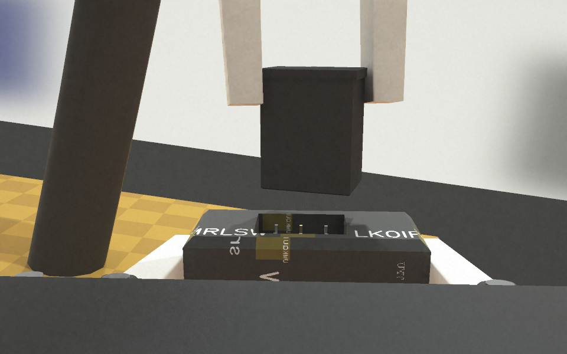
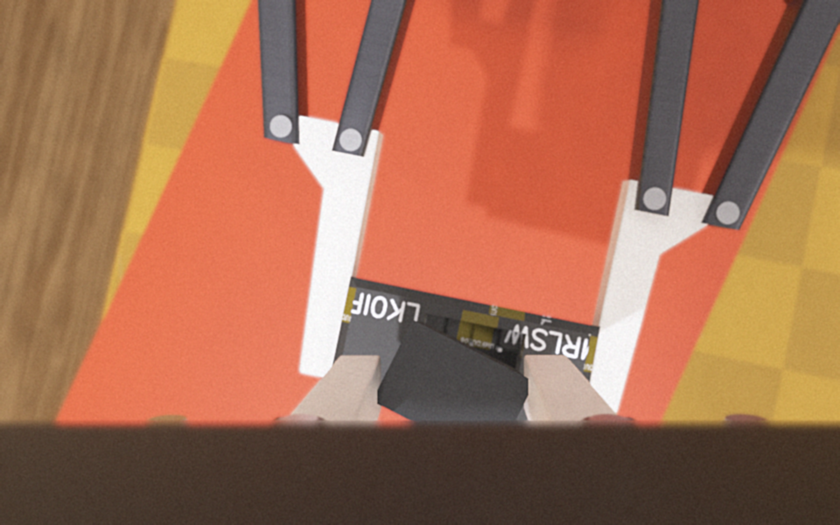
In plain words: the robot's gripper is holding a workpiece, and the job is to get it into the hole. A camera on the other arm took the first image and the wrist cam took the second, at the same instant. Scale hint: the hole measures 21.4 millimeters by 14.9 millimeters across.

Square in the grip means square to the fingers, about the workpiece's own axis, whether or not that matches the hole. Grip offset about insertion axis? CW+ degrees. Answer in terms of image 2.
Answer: +27°

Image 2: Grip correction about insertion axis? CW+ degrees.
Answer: -27°

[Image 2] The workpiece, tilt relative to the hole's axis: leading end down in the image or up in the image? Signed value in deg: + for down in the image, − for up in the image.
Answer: 0

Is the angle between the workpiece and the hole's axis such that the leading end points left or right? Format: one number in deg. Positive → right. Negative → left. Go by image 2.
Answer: 0

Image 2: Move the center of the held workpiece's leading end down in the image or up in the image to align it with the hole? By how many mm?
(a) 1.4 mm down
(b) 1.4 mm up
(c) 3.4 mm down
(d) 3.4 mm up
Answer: d

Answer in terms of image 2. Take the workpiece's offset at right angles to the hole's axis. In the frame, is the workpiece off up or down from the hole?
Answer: down

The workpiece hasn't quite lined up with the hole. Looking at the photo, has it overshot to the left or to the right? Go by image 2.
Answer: It has overshot to the left.

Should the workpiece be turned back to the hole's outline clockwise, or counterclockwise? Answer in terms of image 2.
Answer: counterclockwise
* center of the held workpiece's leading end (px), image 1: (312, 185)
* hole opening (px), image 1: (300, 223)
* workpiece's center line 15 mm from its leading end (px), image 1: (313, 122)
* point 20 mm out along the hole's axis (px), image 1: (301, 139)
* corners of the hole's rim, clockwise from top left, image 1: (258, 213), (344, 214), (348, 234), (252, 233)
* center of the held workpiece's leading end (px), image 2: (452, 378)
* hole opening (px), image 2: (469, 358)
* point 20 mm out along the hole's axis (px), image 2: (471, 364)
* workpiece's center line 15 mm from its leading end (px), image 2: (452, 384)
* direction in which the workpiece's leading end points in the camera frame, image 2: [0.04, 0.06, 1.00]
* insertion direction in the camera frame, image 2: [0.04, 0.06, 1.00]
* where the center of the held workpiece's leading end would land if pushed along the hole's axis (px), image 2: (452, 375)
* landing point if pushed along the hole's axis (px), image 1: (312, 218)

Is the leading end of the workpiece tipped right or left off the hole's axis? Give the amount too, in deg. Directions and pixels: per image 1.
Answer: 0°
